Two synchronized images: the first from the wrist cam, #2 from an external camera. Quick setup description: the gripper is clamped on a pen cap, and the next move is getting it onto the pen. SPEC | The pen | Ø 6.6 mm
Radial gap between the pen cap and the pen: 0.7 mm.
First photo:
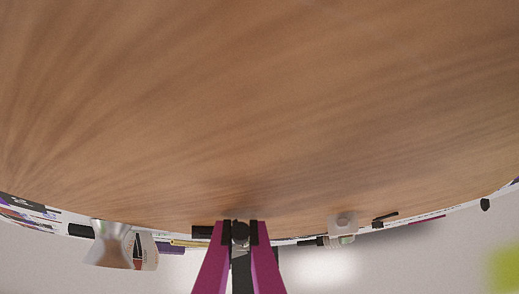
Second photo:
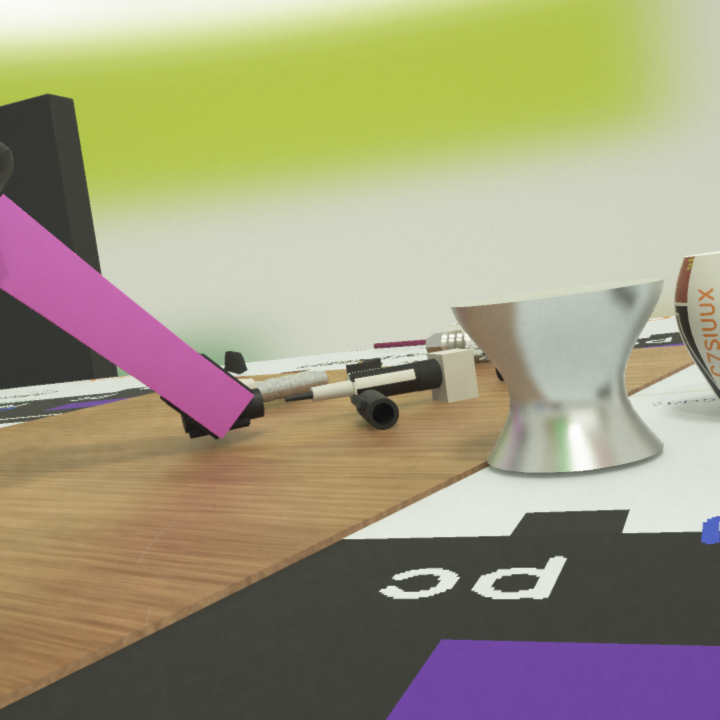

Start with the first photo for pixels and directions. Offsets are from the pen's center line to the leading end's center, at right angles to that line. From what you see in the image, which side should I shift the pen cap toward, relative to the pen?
The right
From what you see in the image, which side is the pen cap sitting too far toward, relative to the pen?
The left
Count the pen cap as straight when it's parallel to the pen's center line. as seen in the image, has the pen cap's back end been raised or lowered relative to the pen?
it's been raised.
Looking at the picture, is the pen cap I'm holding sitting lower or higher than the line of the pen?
lower
